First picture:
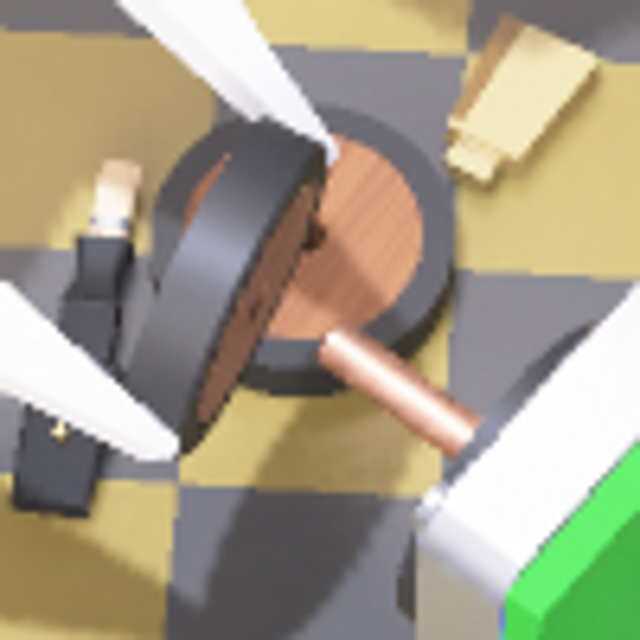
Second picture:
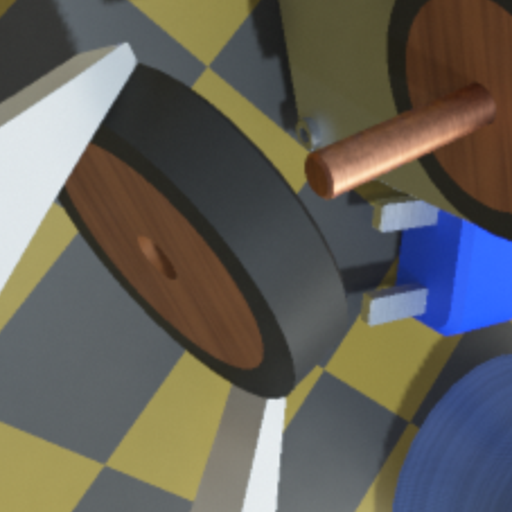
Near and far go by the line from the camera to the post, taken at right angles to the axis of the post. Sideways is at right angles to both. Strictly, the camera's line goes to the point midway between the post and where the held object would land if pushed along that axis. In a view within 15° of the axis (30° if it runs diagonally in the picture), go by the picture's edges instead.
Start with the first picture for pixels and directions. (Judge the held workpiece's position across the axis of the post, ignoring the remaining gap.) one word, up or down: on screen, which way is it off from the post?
down
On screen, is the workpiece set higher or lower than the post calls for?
lower
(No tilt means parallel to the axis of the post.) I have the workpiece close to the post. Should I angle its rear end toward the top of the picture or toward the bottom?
Top
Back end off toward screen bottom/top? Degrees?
Toward screen bottom, 11°
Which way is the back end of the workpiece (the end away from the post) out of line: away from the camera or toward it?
Toward it
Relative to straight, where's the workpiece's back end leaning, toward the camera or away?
It's leaning toward the camera.
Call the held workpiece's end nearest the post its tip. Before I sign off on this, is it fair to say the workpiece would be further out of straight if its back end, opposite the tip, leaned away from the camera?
No
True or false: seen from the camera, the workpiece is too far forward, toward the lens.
False
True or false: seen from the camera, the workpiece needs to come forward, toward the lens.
True
